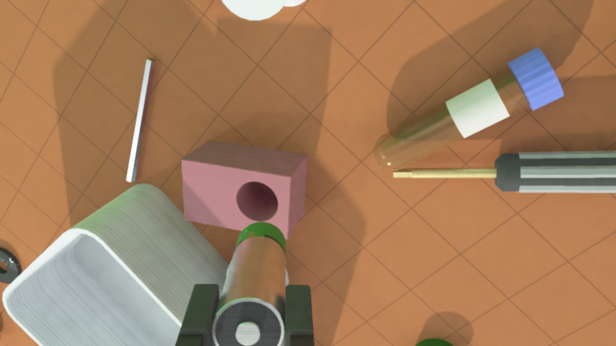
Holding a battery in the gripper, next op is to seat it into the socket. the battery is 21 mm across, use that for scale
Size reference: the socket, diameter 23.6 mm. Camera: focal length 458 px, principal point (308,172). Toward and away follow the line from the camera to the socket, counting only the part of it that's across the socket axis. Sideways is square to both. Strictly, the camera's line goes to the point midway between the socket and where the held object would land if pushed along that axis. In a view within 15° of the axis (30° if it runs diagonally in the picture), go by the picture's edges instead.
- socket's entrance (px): (257,201)
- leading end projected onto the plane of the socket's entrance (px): (289,201)
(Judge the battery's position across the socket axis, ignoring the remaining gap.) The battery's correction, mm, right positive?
-14.0 mm
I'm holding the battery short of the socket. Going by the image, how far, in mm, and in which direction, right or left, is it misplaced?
14.0 mm, right
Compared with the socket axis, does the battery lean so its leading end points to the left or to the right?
left
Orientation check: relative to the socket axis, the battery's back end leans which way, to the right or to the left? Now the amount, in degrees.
8° right
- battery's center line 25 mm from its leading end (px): (258,267)
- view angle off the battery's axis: 21°
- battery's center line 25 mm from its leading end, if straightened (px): (240,277)
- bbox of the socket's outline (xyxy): [236, 181, 278, 221]
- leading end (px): (261,244)
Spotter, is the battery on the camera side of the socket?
Yes
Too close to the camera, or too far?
Too close.
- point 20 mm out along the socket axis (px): (242,219)
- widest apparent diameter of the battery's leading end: 48 px
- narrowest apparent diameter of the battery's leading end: 45 px
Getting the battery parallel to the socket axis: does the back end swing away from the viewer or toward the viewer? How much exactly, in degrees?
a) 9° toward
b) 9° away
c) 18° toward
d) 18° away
d
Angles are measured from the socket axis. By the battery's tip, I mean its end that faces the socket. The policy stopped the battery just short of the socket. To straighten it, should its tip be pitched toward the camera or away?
Its tip should be pitched toward the camera.
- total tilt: 20°
